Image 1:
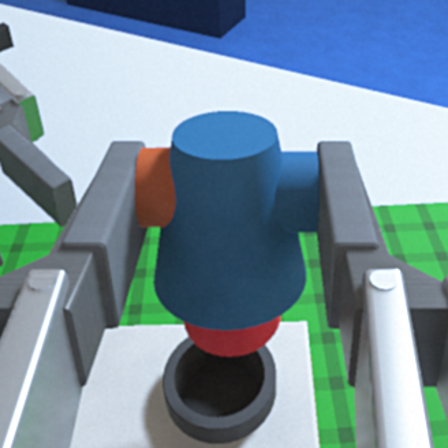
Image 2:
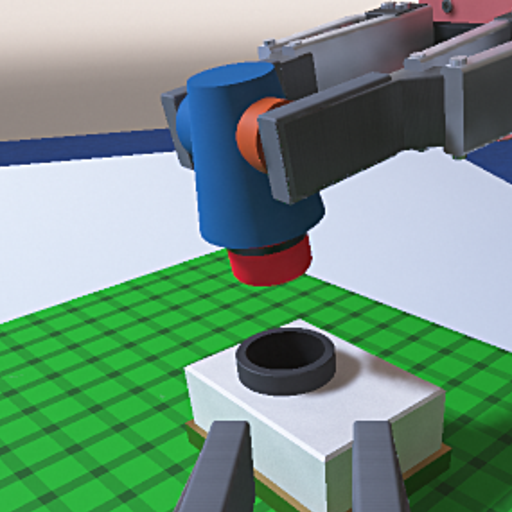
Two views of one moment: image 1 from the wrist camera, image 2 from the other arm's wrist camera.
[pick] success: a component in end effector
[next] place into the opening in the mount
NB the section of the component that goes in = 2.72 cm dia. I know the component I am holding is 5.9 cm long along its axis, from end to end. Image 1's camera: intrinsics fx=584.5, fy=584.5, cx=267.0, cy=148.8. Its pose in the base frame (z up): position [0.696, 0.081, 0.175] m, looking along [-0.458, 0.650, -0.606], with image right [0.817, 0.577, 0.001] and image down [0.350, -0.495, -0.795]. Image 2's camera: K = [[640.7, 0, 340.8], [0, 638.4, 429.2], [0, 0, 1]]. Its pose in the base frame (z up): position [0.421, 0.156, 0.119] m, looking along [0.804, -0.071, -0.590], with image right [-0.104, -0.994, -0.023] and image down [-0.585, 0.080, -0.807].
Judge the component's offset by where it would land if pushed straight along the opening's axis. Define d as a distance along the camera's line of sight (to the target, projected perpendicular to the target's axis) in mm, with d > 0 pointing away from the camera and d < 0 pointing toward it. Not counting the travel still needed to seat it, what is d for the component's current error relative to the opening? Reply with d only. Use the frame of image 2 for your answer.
5.0
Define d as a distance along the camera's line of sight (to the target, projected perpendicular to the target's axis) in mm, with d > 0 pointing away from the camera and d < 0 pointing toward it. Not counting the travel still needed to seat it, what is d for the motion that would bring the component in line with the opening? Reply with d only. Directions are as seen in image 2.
-5.0
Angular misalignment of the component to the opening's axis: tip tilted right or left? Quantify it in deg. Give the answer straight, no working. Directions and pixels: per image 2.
right, 7°
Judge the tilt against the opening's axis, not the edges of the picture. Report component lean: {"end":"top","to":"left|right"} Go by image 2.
{"end":"top","to":"left"}
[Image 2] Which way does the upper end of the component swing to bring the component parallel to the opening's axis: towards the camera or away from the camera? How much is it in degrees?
away, 5°
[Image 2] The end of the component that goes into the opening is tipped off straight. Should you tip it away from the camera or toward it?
toward
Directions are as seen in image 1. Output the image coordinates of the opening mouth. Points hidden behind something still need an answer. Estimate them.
[219, 373]
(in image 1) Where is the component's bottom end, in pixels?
[232, 319]
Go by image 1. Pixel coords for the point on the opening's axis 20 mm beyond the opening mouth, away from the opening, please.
[216, 335]
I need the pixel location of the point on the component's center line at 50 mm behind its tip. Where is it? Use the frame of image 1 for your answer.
[226, 166]
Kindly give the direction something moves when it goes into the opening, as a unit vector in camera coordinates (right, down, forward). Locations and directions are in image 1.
[0.00, 0.80, 0.61]
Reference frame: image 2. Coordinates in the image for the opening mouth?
[285, 349]
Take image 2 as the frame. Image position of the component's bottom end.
[273, 267]
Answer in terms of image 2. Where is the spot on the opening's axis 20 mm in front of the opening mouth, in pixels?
[281, 298]
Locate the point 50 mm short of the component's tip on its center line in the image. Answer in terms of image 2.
[238, 109]
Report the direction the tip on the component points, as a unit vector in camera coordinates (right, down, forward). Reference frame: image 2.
[0.13, 0.74, 0.66]
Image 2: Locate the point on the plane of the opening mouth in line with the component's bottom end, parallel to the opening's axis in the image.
[280, 343]
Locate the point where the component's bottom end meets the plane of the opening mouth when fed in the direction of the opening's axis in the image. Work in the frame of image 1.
[235, 377]
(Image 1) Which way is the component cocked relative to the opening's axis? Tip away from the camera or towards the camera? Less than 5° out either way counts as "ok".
towards
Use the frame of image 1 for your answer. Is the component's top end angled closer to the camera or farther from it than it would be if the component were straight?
It's angled farther from the camera.
